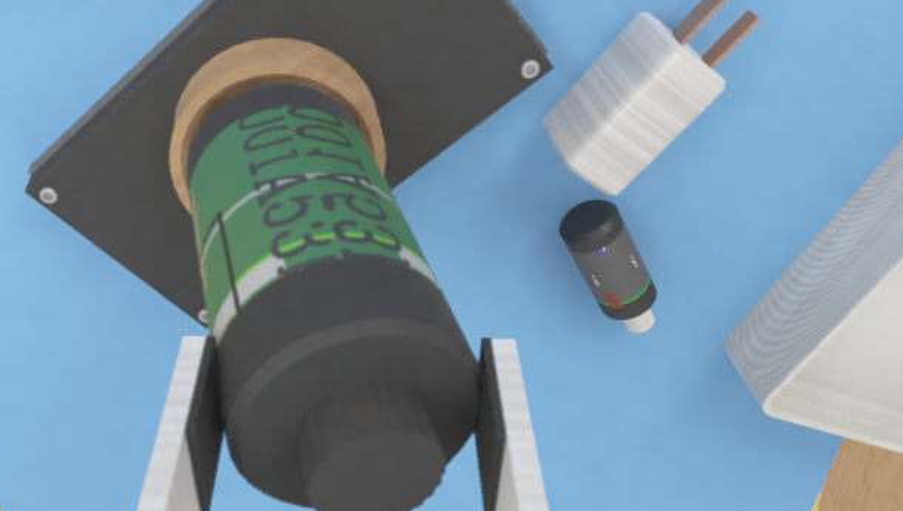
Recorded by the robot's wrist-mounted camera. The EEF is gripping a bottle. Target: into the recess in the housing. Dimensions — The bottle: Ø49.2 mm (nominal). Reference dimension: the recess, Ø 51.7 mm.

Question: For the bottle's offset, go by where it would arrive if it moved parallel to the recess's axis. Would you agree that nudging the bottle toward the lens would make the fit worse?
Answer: Yes
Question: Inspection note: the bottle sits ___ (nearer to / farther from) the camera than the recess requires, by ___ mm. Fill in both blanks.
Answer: Nearer to, 6 mm
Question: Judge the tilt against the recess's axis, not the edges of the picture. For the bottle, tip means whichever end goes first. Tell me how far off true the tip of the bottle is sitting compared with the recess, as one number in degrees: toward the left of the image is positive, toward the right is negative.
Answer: 8.1°
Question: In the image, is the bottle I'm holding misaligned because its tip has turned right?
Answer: No
